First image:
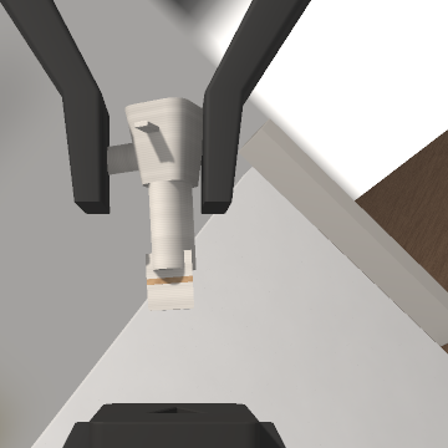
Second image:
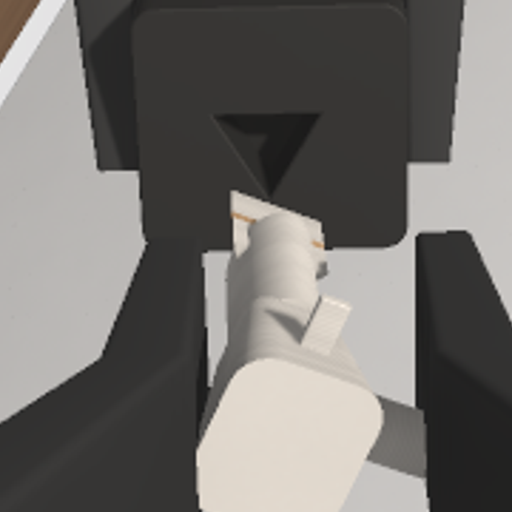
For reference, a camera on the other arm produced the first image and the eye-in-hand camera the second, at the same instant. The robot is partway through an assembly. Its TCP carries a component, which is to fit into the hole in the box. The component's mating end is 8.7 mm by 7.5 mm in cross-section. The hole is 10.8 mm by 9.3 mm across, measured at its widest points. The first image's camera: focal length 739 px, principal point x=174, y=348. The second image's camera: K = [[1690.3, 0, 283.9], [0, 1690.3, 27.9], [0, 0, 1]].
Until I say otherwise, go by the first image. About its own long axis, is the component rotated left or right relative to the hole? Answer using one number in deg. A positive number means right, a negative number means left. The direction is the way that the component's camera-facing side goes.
-24
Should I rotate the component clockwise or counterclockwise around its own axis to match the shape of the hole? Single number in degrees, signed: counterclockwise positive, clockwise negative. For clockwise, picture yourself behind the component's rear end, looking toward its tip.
24
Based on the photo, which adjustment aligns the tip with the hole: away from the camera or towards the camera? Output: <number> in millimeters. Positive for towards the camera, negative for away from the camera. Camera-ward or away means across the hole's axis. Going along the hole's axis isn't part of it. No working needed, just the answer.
0.1
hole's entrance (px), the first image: x=176, y=411
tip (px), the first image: x=176, y=309
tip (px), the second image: x=265, y=228
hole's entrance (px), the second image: x=267, y=143
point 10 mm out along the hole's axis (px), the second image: x=266, y=188
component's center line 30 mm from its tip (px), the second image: x=281, y=415
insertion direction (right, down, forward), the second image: [0.00, -0.36, 0.93]
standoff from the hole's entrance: 17.8 mm
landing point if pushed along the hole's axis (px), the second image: x=267, y=145
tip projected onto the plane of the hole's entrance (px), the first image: x=176, y=410
